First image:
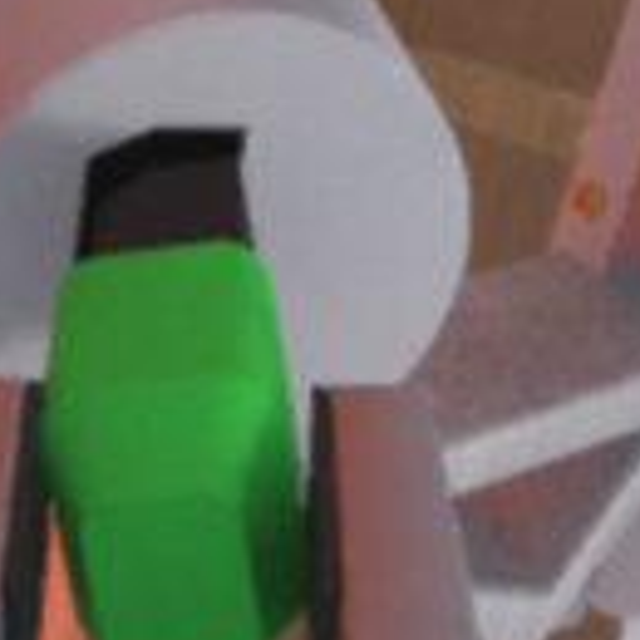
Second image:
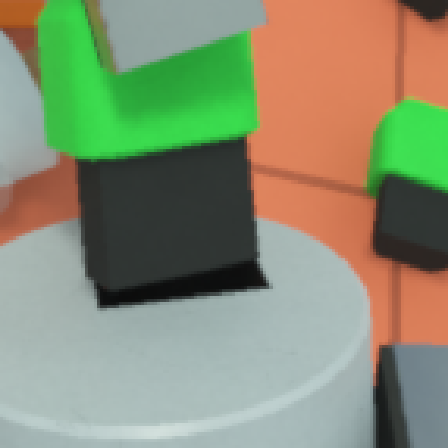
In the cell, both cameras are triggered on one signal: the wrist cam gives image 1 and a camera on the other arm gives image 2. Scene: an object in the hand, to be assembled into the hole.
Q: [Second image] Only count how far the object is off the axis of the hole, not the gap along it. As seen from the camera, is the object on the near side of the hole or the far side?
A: near
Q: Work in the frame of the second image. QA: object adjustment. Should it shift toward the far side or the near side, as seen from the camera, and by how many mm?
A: Far side, 2 mm
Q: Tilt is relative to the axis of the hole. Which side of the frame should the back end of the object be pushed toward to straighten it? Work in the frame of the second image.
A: Right
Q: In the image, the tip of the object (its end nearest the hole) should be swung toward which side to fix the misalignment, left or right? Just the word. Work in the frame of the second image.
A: left
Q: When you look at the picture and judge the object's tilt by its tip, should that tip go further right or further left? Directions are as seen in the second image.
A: The tip should go further left.
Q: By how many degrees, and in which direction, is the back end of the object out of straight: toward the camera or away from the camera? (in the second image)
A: 12°, away from the camera
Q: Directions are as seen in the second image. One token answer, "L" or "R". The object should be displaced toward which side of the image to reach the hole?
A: R
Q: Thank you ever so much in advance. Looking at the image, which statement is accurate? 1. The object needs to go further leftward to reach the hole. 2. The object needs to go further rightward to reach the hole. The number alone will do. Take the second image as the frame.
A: 2
